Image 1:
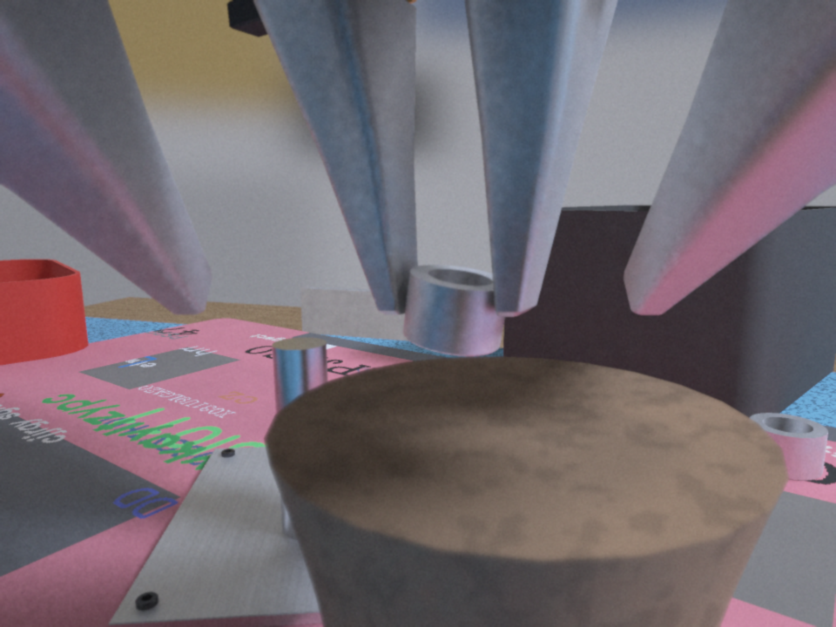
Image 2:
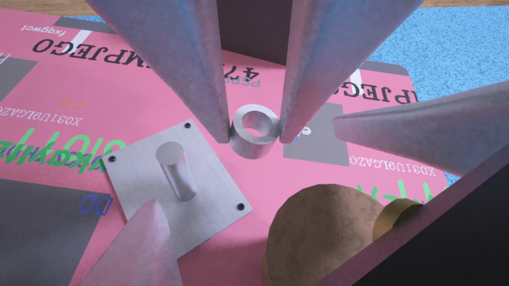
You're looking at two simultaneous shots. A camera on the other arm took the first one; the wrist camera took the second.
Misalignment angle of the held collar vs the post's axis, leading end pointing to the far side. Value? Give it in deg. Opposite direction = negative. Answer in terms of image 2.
3
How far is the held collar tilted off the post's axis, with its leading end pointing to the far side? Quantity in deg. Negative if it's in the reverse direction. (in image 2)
3
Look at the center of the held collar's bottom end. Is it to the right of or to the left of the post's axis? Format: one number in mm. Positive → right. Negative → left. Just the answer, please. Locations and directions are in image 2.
37.1
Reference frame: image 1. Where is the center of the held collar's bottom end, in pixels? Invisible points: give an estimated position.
(451, 338)
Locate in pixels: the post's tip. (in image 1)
(299, 343)
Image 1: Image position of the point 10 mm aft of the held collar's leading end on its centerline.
(457, 293)
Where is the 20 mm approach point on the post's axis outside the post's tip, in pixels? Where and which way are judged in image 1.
(295, 258)
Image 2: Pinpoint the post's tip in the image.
(169, 152)
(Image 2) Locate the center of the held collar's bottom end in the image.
(250, 139)
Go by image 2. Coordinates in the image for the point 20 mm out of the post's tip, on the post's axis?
(159, 126)
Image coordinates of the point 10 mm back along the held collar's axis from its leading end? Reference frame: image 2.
(255, 127)
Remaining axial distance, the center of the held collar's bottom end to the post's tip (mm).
4.0 mm
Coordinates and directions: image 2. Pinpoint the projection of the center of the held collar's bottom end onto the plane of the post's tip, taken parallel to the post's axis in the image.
(249, 144)
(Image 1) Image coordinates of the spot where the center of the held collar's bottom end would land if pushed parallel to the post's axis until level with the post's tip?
(451, 356)
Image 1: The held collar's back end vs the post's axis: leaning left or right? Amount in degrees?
7° right
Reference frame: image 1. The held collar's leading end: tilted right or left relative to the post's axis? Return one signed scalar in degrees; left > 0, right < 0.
7
